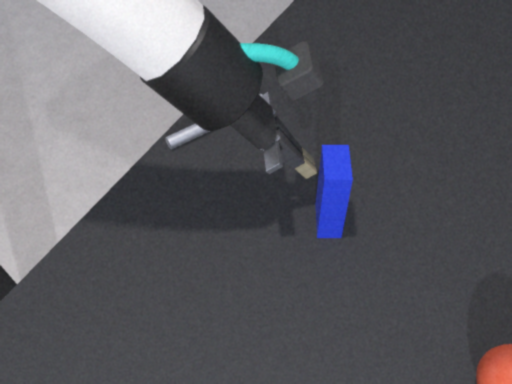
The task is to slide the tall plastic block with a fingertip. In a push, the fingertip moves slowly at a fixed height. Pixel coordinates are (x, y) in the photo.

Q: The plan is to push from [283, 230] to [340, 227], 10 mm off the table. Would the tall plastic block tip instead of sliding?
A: No
